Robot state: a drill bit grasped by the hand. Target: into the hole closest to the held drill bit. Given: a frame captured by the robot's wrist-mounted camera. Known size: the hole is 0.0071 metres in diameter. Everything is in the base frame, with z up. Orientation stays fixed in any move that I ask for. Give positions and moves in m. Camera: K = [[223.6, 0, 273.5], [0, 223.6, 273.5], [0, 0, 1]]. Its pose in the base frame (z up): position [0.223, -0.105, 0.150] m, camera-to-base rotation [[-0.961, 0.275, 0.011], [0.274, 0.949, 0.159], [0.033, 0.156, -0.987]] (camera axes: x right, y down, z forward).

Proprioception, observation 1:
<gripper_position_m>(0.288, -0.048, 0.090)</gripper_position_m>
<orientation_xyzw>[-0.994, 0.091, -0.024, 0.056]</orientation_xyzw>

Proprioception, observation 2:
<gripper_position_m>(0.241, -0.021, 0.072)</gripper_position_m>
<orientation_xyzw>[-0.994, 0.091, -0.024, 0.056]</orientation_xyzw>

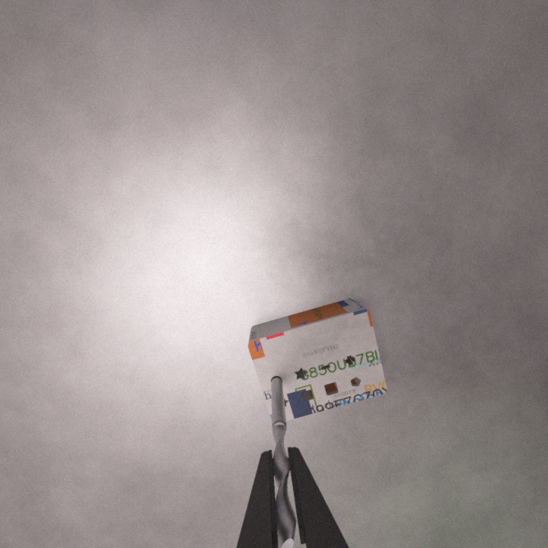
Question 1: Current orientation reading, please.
[-0.994, 0.091, -0.024, 0.056]
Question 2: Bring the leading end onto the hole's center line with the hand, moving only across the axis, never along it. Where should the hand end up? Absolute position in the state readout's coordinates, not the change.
(0.241, -0.021, 0.072)
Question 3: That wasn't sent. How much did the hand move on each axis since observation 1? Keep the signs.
(-0.047, 0.027, -0.018)
